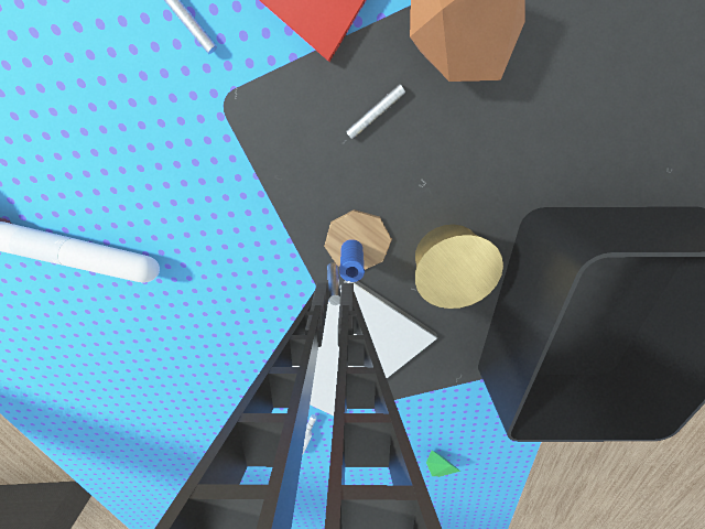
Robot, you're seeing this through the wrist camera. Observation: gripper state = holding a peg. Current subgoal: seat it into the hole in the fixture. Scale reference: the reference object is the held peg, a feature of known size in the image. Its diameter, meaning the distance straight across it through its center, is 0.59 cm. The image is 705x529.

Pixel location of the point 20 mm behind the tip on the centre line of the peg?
x=333, y=284

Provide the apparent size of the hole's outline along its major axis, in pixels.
13

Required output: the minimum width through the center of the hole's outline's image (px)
11

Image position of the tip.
x=332, y=267

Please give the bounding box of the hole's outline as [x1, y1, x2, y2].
[345, 266, 358, 277]

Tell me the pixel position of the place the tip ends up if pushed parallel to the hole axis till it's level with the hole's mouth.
x=332, y=266

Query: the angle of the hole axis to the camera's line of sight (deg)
32

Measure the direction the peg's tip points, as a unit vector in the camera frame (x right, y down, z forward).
[-0.10, -0.44, 0.89]

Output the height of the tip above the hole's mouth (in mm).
0.5

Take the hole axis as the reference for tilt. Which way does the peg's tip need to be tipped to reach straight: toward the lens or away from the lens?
Toward the lens, by 5°.

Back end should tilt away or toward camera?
away

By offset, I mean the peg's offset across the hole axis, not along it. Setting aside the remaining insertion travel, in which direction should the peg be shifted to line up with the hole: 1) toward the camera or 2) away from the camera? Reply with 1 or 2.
2

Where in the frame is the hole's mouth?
x=352, y=272

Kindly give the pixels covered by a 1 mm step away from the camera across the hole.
1.4
